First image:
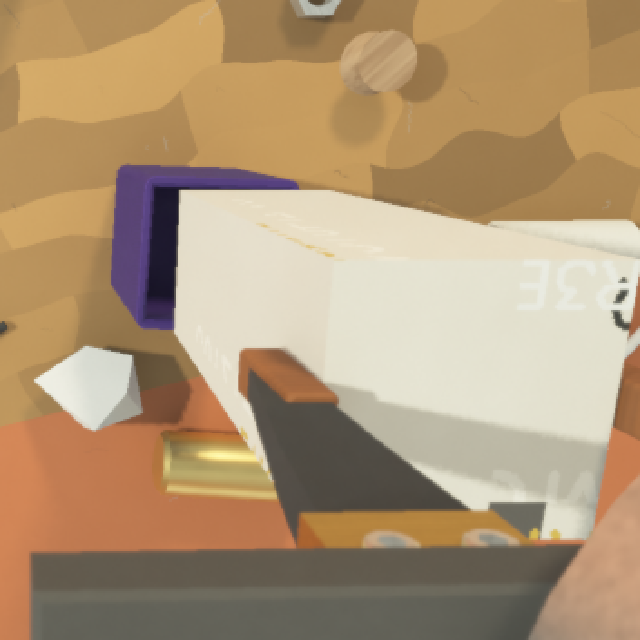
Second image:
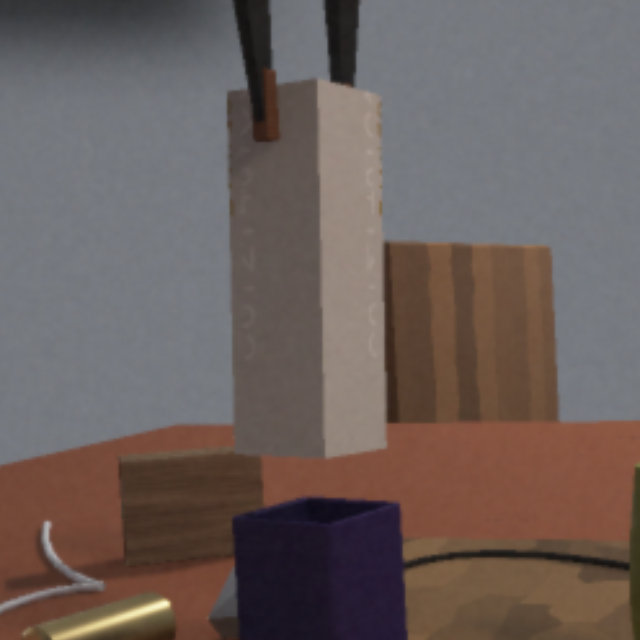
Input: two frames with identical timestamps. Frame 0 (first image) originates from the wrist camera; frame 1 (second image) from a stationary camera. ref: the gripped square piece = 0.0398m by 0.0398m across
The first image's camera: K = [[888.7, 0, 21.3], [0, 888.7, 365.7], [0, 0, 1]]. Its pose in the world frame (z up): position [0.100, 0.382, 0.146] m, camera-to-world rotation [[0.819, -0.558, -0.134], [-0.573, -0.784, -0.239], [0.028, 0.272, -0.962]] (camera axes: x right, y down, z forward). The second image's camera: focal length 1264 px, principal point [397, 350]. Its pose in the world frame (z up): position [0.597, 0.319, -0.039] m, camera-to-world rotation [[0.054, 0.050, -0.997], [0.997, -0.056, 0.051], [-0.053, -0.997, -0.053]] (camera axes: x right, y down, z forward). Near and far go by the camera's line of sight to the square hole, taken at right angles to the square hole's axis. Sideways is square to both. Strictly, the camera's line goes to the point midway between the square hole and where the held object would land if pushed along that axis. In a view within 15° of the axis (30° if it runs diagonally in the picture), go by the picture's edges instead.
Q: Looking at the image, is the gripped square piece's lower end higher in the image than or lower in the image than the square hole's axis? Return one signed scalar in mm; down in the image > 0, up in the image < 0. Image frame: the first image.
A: -3.2
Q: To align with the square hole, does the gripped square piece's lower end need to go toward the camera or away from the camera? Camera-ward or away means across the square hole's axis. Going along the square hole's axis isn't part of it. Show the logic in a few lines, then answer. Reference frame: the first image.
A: The first image: tip at [249, 262], square hole at [216, 256]
The second image: tip at [311, 451], square hole at [317, 509]
Let g be the gap along the axis, d the offset away from the first image's camera, and s the offset downward in the first image
s ≈ -3.2 mm
In the first image it looks 8.4 mm out along the axis: 0.28 g + 0.96 d + 0.02 s = 8.4
In the second image it looks 21.4 mm out along the axis: 0.98 g - 0.07 d + 0.16 s = 21.4
Solving: g = 22.5 mm, d = 2.2 mm
Final answer: toward
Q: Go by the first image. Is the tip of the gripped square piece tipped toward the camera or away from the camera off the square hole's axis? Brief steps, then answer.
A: If it were straight, the gripped square piece would be seen about 18° from end-on
It's seen about 16° from end-on
Its rear end leans 18 - 16 = 2° toward the camera, so its tip points away from the camera
Final answer: away
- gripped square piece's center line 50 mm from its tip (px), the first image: [300, 296]
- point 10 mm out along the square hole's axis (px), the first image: [225, 261]
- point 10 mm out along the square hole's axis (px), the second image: [315, 482]
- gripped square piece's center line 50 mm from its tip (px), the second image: [308, 314]
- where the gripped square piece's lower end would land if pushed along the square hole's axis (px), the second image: [315, 511]
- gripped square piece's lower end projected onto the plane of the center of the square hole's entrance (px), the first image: [228, 251]
